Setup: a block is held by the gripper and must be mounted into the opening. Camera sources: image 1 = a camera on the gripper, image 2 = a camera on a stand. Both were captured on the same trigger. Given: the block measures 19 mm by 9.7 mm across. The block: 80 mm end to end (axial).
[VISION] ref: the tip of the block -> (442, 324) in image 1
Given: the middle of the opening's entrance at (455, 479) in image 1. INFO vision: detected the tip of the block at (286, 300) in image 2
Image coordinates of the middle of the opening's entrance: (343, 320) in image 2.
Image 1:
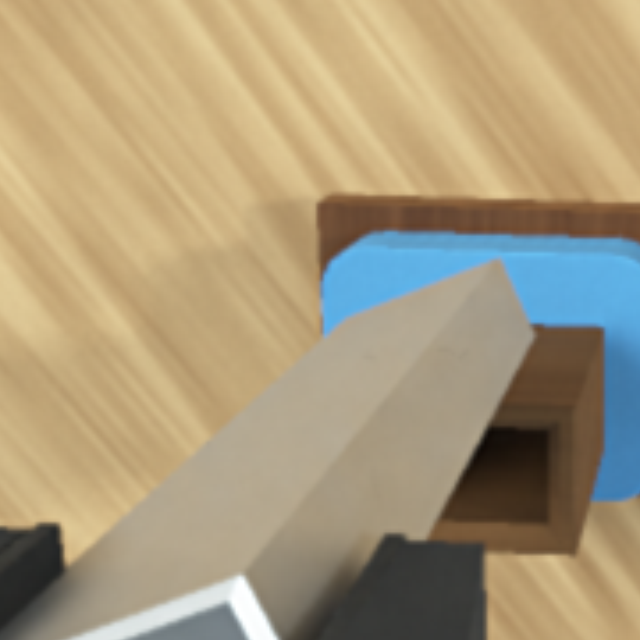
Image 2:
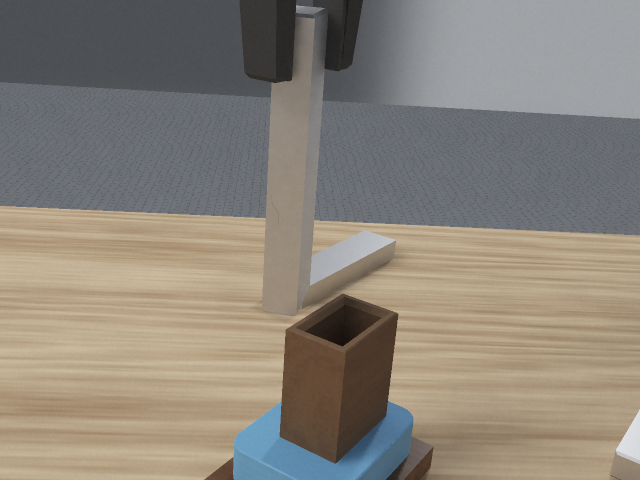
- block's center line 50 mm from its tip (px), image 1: (299, 499)
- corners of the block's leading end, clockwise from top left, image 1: (357, 319), (497, 264), (527, 329), (388, 383)
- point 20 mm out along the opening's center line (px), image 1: (415, 553)
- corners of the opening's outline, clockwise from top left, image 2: (303, 327), (345, 299), (382, 313), (341, 342)
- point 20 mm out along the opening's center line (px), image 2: (349, 253)
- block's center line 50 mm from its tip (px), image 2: (296, 128)
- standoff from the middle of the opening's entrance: 0 mm
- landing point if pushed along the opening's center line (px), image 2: (286, 300)
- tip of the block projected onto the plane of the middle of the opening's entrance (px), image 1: (442, 324)
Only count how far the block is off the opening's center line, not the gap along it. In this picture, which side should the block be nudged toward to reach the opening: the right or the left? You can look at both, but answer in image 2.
It should be nudged toward the right.
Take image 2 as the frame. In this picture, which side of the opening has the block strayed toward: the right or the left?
It has strayed toward the left.
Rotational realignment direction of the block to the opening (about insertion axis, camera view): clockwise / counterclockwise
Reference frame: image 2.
clockwise
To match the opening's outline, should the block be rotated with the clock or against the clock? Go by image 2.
with
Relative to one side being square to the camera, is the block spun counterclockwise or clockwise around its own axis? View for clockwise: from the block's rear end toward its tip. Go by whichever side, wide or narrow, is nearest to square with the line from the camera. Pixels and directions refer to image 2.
clockwise
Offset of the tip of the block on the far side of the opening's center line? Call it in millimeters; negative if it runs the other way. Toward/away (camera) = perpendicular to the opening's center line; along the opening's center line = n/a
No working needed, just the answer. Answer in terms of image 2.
9
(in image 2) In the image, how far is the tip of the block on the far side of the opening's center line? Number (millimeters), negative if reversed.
9
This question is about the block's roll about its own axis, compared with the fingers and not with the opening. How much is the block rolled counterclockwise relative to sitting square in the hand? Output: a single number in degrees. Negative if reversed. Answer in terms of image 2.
23
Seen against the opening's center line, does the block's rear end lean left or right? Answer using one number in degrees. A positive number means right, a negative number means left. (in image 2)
0
